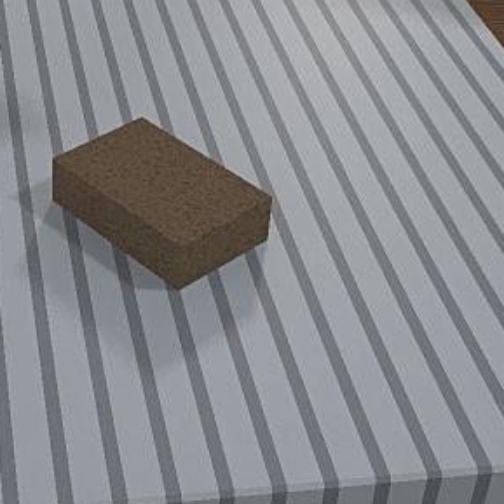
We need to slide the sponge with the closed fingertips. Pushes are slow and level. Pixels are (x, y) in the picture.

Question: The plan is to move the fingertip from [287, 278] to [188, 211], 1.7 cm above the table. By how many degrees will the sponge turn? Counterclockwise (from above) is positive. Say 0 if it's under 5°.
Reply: 0
